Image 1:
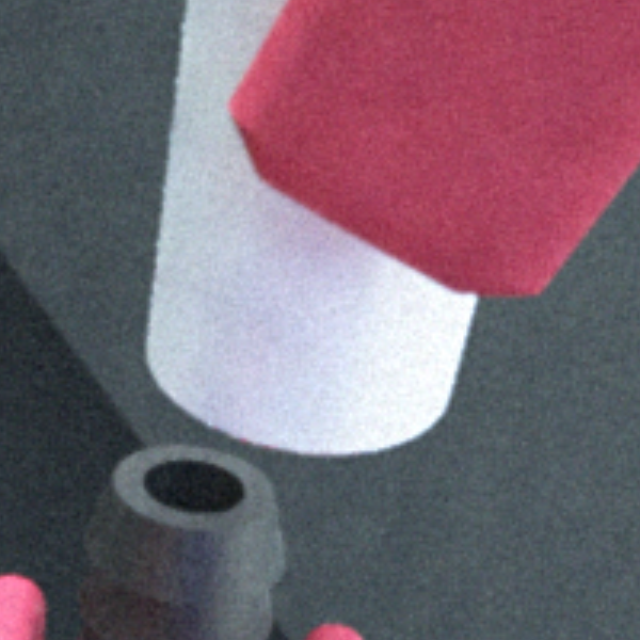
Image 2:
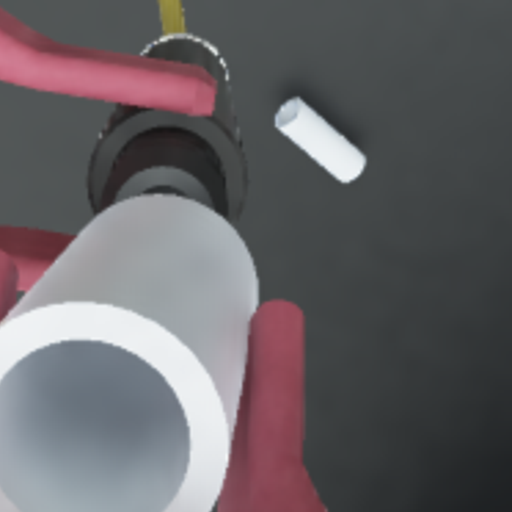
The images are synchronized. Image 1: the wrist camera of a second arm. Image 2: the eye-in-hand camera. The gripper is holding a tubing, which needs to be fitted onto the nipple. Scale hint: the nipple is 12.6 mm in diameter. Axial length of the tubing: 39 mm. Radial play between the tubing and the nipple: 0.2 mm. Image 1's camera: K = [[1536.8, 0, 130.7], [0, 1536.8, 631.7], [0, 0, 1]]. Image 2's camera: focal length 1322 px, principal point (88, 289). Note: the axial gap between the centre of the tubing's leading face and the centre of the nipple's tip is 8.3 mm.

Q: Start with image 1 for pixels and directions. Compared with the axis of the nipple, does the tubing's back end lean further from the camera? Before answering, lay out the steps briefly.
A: Leading end at (296, 368)
10 mm back along its center line: (327, 208)
If it were straight, that would be at (328, 201)
The difference has a component of 6.0 px nearer to the camera
At about 6.61 px/mm, that's 6.0 / 6.61 = 0.9 mm
Its back end leans asin(0.9 / 10) = 5° that way, so its leading end points further from the camera
Final answer: no

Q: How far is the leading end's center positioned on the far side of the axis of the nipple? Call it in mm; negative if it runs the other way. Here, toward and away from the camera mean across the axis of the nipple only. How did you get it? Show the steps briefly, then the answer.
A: Leading end at (296, 368), nipple at (194, 486)
Gap along the axis ≈ 8.3 mm
Pushed straight on, it lands at (273, 491)
Its miss has a component of 7.5 px further from the camera
Scale that way ≈ 8.36 px/mm
Offset = 7.5 / 8.36 = 0.9 mm
Final answer: 0.9
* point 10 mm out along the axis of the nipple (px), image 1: (217, 335)
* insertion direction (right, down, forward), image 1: [-0.11, 0.80, 0.59]
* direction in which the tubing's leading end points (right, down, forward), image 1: [-0.10, 0.74, 0.66]
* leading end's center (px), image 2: (160, 290)
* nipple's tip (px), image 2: (162, 218)
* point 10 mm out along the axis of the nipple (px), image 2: (160, 240)
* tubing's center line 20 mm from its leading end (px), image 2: (129, 353)
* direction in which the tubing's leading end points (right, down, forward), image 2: [0.17, -0.24, 0.96]
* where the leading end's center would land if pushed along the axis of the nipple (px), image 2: (162, 268)

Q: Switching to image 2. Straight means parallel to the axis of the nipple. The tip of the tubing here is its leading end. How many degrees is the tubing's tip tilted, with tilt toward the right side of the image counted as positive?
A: 5°

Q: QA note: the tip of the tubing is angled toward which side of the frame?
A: Right

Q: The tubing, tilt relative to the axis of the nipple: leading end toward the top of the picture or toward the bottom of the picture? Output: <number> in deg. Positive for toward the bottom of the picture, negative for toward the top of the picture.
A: 1
